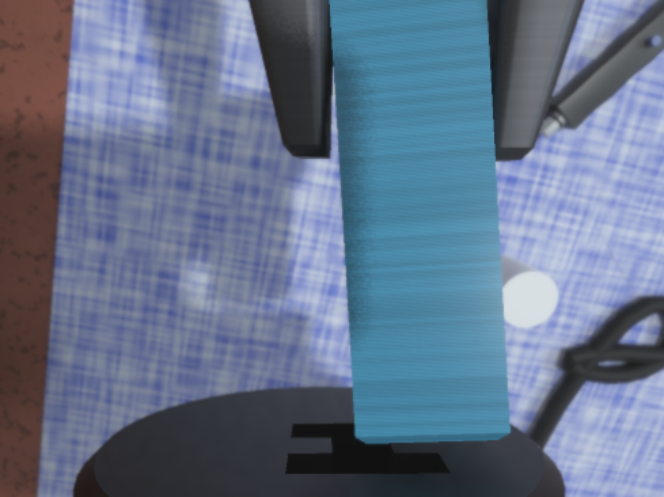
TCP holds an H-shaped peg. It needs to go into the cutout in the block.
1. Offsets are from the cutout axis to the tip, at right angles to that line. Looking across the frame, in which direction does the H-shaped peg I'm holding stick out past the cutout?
To the right.

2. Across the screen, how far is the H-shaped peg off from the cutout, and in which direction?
7.8 mm to the right

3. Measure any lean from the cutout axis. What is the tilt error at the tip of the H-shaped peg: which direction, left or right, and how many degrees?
Right, 3.1°

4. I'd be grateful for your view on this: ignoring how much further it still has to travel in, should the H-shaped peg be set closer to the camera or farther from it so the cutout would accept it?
closer

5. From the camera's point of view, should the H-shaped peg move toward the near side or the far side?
Toward the near side.

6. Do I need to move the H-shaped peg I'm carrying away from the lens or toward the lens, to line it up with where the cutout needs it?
I need to move it toward the lens.
